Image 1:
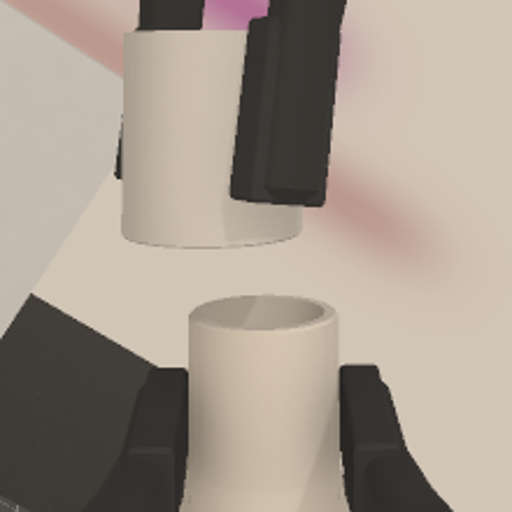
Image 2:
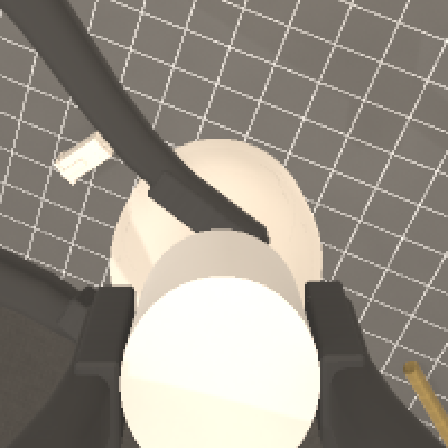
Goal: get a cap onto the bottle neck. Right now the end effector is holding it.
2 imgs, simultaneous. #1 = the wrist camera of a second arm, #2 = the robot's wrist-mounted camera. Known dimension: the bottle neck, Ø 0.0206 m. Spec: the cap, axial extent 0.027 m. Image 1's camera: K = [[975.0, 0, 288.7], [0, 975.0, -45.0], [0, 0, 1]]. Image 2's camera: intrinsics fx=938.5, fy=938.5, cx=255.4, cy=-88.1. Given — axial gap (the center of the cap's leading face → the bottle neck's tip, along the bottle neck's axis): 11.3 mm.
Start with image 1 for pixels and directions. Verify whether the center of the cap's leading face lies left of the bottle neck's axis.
Yes
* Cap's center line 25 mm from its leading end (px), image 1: (212, 46)
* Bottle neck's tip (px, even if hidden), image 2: (216, 343)
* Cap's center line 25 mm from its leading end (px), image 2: (220, 374)
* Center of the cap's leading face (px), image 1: (212, 232)
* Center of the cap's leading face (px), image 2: (220, 312)
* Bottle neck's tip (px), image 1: (263, 311)
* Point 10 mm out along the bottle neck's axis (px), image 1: (263, 236)
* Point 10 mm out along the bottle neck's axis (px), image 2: (216, 365)
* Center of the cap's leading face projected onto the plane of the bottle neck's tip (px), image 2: (220, 291)
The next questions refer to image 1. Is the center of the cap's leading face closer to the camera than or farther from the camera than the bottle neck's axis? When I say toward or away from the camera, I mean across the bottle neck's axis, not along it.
Closer
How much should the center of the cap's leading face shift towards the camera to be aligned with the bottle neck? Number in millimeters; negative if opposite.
-4.0
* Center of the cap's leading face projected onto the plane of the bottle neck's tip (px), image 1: (212, 319)
